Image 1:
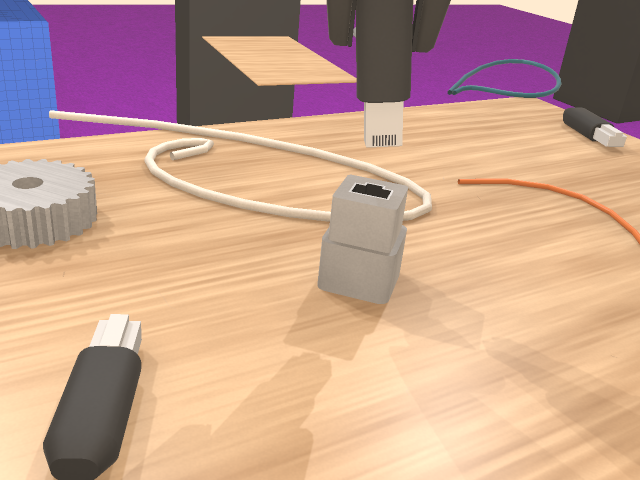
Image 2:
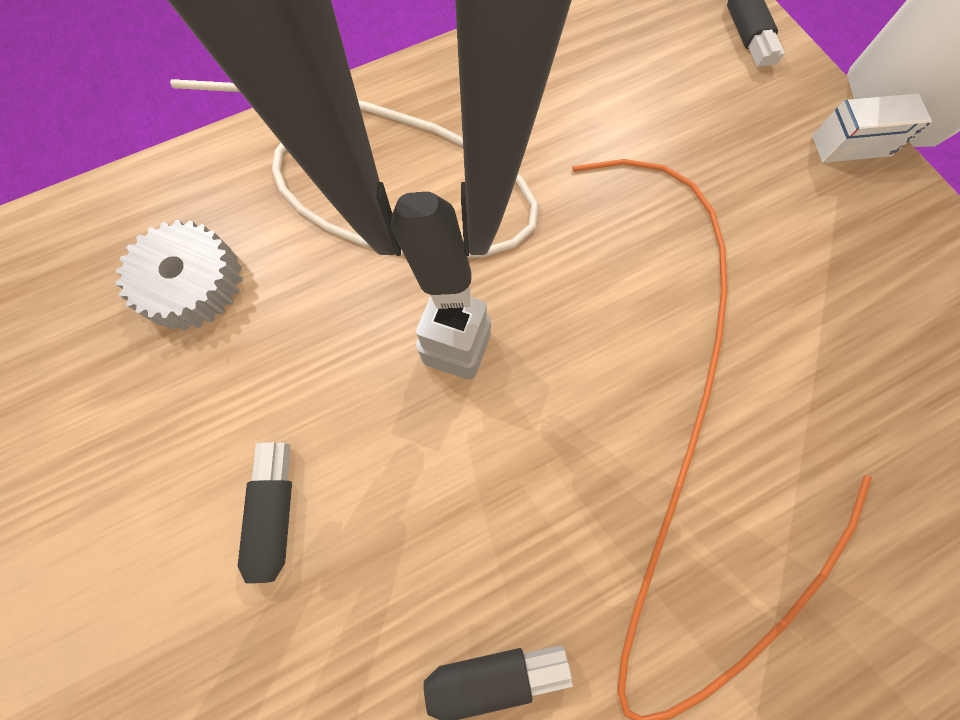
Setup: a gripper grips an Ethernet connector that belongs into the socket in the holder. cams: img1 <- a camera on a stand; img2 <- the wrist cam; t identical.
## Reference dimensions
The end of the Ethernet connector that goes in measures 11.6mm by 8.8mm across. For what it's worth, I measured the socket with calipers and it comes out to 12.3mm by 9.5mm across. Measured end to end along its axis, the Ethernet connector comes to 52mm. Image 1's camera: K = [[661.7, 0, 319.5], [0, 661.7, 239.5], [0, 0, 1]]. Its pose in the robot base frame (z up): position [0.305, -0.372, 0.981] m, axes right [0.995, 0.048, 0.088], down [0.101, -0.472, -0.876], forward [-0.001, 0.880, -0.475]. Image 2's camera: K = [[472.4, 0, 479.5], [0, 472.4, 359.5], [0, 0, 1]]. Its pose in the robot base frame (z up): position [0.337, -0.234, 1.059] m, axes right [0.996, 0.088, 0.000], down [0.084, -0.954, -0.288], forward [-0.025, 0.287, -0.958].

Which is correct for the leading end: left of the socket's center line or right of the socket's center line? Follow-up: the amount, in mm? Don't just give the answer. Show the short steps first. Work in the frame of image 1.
Leading end at x=382, y=143, socket at x=371, y=191
Gap along the axis ≈ 16.9 mm
Pushed straight in, it lands at x=376, y=191
Its miss has a component of 4.8 px right
Scale that way ≈ 2.98 px/mm
Offset = 4.8 / 2.98 = 1.6 mm
So: Right, 1.6 mm
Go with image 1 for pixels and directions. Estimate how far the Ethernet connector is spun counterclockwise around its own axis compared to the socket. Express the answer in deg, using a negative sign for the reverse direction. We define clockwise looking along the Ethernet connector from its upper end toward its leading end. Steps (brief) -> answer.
Across its leading end, its midline runs from x=365, y=144 to x=400, y=143
Matched to the socket, that would run from x=365, y=142 to x=400, y=145
So it's rolled about 20° counterclockwise
So: 20
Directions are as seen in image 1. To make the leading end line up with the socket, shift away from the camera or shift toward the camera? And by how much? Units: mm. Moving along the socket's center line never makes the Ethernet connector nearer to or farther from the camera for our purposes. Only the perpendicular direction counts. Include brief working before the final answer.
Image 1: leading end at x=382, y=143, socket at x=371, y=191
Image 2: leading end at x=453, y=299, socket at x=451, y=318
Let g be the gap along the axis, d the offset away from image 1's camera, and s the offset to the right in image 1
s ≈ 1.6 mm
In image 1 it looks 15.7 mm out along the axis: 0.92 g + 0.4 d = 15.7
In image 2 it looks 6.2 mm out along the axis: 0.38 g + 0.88 d - 0.3 s = 6.2
Solving: g = 16.9 mm, d = 0.3 mm
So: Toward, 0.3 mm
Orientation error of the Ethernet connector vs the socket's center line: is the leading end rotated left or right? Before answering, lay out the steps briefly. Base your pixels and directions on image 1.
Leading end at x=382, y=143
30 mm back along its center line: x=383, y=49
If it were straight, that would be at x=396, y=50
The difference has a component of 12.3 px left
At about 3.3 px/mm, that's 12.3 / 3.3 = 3.7 mm
Its upper end leans asin(3.7 / 30) = 7° that way, so its leading end points right
So: Right
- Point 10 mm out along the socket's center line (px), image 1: x=375, y=163
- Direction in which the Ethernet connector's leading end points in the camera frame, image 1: [0.03, 0.89, 0.45]
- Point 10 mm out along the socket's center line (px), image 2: x=450, y=307
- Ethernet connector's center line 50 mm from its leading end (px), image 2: x=419, y=209
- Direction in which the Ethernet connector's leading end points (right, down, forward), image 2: [0.12, 0.32, 0.94]
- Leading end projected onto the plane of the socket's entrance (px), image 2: x=456, y=317
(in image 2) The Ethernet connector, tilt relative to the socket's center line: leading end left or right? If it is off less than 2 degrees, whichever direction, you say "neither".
Right
